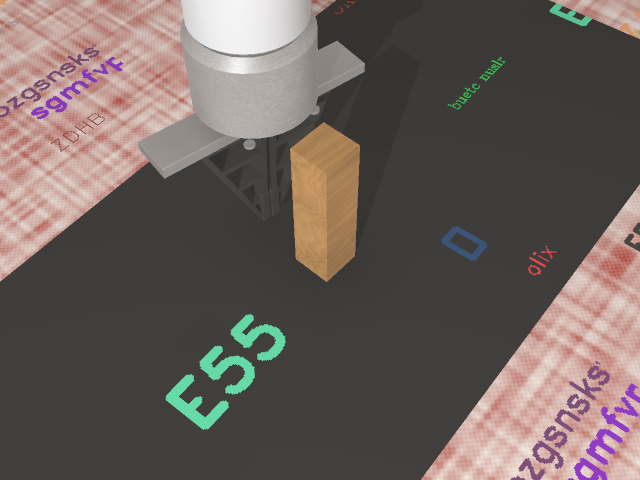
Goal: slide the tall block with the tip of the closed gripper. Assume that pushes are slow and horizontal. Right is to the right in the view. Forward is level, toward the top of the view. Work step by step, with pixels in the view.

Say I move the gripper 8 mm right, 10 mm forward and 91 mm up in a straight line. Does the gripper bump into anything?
Path of the gripper's tip: (265, 209) to (272, 57)
Height above the table: 8 mm to 100 mm
Nothing is in the way.
Answer: No.
